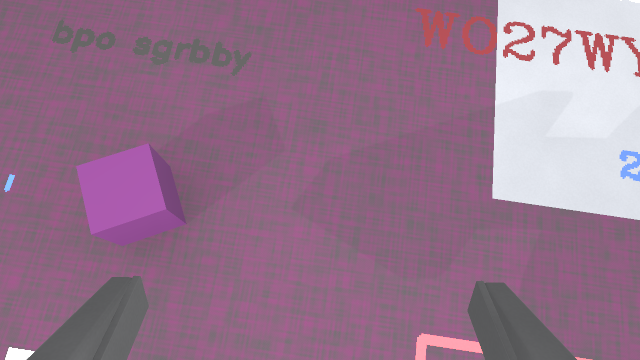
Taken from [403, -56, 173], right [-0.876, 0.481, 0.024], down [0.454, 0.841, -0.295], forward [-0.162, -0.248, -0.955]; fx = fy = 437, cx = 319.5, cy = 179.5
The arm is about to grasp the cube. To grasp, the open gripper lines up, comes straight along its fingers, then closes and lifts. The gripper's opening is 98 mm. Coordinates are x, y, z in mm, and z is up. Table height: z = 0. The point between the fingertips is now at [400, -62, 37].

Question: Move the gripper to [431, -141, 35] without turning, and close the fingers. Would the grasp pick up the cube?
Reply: No

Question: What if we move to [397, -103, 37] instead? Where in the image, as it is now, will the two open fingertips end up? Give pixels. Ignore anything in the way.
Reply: [104, 170] and [406, 176]

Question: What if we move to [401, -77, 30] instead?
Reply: [131, 250] and [434, 255]
